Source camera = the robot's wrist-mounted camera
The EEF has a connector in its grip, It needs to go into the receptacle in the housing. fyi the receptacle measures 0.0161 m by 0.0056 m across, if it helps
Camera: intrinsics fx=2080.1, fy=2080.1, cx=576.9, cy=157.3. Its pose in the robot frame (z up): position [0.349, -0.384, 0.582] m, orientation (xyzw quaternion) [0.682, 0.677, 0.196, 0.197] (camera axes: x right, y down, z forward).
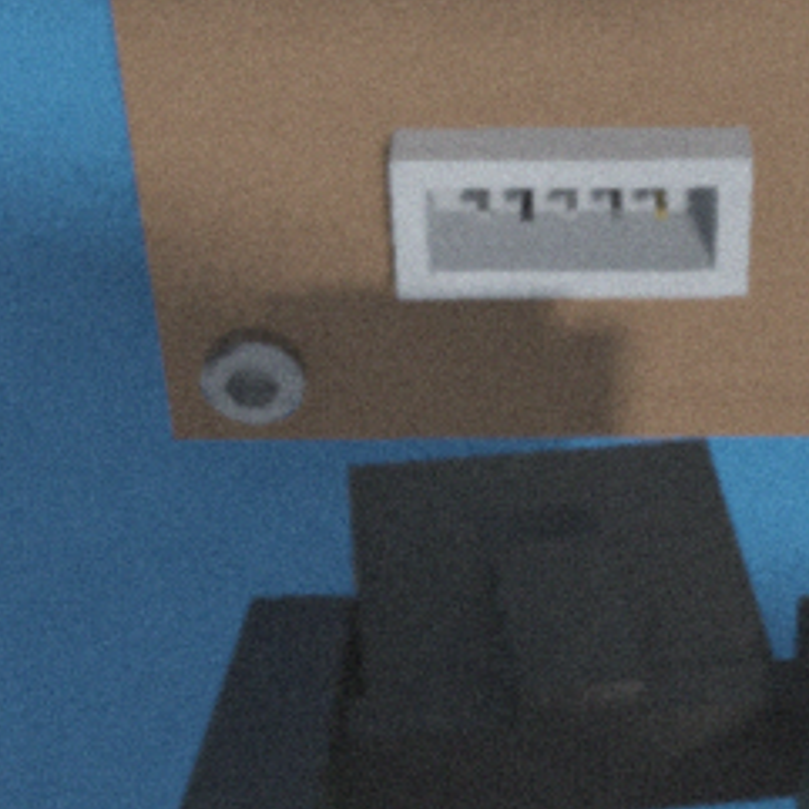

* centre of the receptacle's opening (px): (571, 230)
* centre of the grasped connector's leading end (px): (527, 490)
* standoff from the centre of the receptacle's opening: 26.3 mm
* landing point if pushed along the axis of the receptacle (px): (536, 165)
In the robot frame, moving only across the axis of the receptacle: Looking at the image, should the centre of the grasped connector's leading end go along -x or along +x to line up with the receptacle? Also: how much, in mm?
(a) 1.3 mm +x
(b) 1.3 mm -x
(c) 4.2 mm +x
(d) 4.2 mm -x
c
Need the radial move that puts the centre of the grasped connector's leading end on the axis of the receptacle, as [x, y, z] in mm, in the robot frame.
[4.2, 1.9, 0.0]
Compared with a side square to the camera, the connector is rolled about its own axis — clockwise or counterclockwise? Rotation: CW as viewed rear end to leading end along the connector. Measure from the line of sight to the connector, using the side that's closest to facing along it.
clockwise
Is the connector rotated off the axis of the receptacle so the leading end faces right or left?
left
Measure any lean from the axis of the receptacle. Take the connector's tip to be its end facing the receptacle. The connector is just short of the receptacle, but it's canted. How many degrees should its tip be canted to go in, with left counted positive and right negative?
-8°
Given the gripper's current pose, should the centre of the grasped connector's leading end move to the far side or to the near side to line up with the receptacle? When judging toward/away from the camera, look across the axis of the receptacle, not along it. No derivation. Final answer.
far side
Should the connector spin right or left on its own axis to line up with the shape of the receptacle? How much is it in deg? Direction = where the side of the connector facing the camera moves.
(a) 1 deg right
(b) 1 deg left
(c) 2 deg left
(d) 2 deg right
c
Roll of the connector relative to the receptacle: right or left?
right
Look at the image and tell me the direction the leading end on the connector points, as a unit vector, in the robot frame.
[0.00, -0.15, -0.99]
